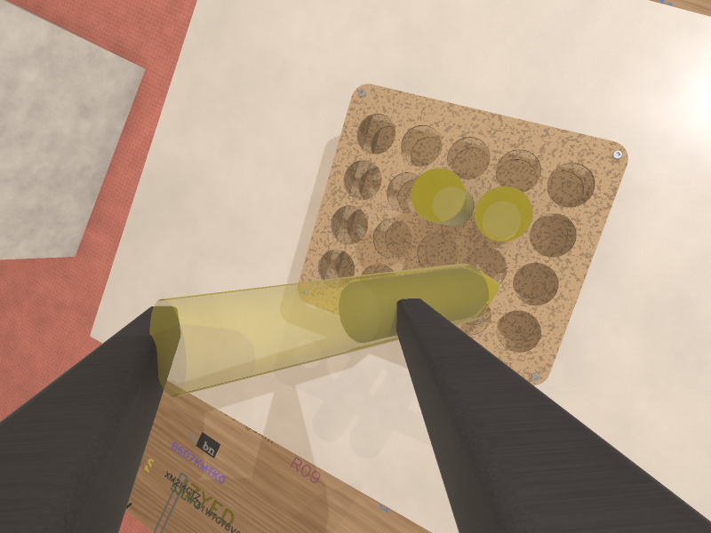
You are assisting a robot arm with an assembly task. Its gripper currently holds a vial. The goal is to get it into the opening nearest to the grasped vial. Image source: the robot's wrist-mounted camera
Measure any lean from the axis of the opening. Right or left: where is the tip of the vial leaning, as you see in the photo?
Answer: right
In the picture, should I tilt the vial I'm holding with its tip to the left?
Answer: Yes
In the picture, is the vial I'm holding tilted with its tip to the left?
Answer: No
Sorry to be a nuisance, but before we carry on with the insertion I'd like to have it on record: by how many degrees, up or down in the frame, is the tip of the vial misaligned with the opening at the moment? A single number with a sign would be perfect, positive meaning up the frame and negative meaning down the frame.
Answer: +2°
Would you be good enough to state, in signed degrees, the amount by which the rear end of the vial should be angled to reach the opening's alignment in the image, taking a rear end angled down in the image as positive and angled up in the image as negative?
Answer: -2°
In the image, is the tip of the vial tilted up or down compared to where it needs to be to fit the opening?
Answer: up
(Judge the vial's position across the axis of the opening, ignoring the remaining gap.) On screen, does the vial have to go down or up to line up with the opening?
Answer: Up
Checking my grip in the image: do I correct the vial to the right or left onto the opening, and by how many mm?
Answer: Left, 4 mm
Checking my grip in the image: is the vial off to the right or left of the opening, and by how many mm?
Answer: Right, 4 mm
